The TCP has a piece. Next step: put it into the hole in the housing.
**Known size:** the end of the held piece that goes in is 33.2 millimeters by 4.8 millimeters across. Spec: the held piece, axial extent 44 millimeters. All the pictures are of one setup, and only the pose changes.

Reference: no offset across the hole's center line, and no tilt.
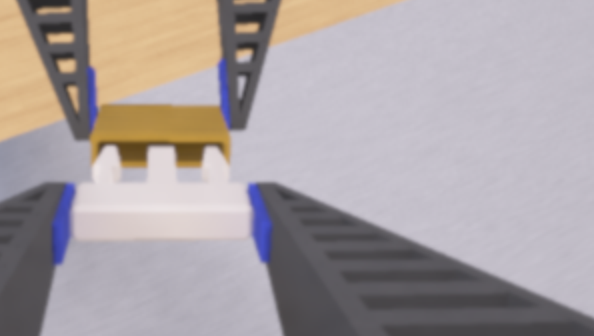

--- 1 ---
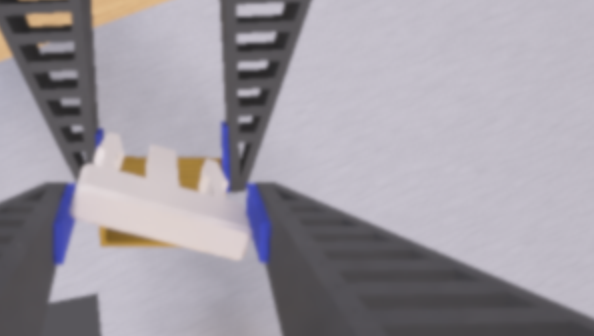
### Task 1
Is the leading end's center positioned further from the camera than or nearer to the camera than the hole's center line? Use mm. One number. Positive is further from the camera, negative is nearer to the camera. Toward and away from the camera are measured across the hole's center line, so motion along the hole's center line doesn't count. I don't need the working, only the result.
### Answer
-31.5
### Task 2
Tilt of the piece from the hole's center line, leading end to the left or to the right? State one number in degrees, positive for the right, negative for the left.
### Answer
-1
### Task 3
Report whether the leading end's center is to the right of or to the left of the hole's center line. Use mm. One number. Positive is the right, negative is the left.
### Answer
-1.4
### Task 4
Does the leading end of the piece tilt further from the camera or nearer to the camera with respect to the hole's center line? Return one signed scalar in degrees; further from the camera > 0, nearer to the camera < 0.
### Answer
17
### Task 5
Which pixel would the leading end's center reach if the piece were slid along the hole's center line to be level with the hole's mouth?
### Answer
[161, 146]

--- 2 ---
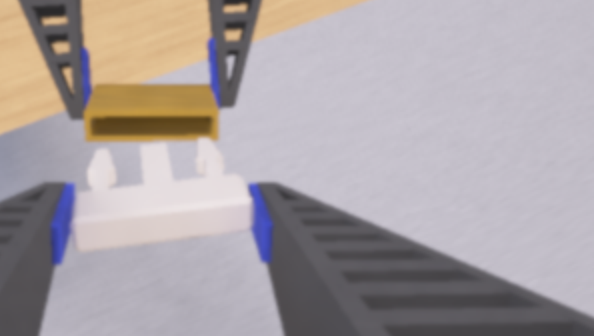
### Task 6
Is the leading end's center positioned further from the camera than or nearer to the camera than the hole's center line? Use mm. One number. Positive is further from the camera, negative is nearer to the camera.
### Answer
3.7
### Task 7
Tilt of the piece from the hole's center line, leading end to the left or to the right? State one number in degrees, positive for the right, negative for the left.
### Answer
-3
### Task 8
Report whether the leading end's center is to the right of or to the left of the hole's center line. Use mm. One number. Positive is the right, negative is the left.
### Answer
0.5
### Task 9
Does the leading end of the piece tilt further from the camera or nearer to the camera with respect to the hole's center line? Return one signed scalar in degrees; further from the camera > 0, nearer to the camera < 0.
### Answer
-2
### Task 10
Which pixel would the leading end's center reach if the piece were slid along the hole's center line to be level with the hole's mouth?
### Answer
[154, 138]

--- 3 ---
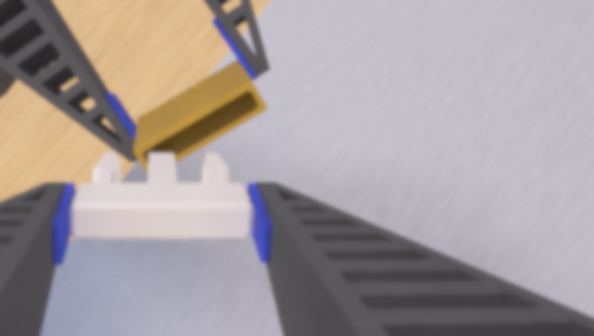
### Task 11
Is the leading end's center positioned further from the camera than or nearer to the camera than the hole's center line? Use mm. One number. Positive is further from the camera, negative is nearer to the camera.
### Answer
5.7
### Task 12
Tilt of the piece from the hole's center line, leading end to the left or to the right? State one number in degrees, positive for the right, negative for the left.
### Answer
0
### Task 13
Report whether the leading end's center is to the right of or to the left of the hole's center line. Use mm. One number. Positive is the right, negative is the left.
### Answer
-11.3
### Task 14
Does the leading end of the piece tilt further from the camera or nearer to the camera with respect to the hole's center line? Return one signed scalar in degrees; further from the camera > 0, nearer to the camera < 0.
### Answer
3
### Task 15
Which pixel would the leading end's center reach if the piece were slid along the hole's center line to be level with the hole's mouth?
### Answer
[161, 154]

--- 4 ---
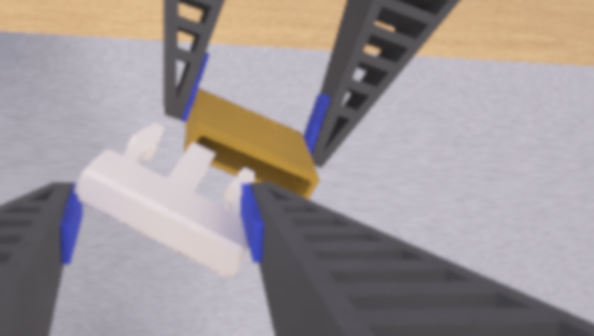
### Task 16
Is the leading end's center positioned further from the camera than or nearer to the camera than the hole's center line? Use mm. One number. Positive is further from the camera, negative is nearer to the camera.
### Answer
-7.5
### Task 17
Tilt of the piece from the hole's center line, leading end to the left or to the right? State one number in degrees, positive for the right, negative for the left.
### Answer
12
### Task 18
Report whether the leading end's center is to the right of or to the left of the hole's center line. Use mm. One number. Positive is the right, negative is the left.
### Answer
-13.5
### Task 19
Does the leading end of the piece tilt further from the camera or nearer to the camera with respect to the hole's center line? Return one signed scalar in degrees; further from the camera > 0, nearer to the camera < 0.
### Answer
7
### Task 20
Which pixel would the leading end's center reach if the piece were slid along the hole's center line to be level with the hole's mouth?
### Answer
[200, 147]

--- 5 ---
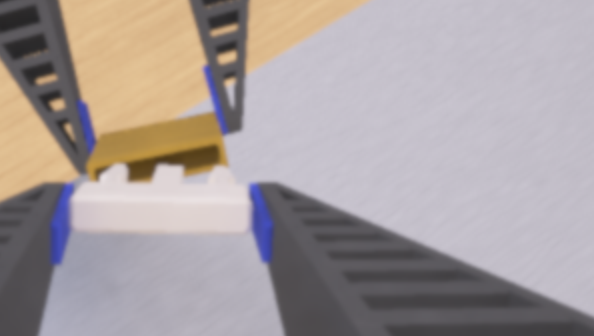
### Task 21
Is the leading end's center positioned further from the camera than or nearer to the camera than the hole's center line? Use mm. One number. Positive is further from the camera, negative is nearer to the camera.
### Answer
1.0
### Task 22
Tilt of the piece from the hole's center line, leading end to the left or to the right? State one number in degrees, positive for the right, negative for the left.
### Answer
3
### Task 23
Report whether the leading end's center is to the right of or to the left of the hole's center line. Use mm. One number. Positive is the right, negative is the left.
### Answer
3.3
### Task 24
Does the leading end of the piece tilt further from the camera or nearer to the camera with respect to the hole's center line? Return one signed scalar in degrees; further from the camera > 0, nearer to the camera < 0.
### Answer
6
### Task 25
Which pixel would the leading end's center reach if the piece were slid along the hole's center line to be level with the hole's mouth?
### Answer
[170, 170]

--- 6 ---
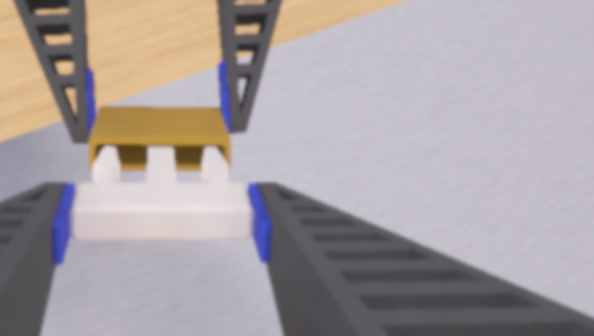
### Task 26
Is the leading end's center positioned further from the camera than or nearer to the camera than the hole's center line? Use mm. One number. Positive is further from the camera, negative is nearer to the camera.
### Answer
0.0
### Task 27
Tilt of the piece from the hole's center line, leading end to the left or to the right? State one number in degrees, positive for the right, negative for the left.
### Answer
0
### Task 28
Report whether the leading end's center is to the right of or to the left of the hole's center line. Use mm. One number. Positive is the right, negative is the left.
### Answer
0.0
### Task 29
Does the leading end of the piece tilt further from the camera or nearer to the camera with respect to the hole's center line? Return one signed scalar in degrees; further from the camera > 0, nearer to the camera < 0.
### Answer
0
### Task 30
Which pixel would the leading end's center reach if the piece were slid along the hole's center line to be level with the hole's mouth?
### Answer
[160, 154]

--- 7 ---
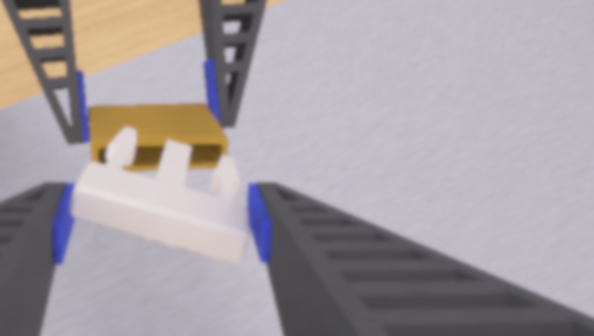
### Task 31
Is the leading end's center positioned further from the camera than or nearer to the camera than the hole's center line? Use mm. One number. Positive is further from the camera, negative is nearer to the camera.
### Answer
-2.4
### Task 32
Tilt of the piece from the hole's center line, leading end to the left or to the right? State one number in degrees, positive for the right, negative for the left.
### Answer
13
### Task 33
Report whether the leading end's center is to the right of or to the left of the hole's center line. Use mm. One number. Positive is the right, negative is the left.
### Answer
4.4
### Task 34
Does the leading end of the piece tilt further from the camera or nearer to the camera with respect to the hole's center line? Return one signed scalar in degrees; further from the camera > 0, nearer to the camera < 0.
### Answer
5
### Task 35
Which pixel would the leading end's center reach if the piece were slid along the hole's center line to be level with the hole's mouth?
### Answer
[173, 141]
